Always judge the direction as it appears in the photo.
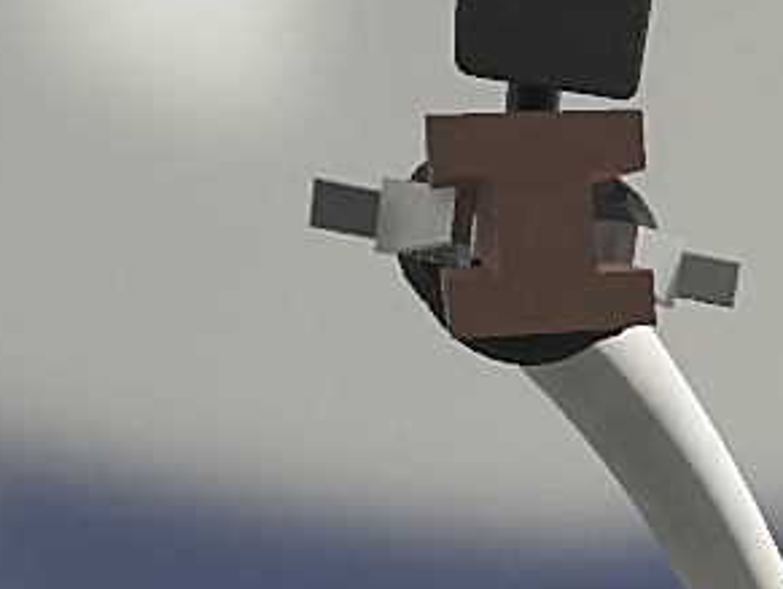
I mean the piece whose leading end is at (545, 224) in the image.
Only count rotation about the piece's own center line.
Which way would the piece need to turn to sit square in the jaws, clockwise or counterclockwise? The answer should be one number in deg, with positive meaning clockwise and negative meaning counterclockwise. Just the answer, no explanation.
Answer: 14
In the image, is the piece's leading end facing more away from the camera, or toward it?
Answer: toward
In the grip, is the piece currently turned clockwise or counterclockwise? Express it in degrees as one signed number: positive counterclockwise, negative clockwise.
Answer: 14
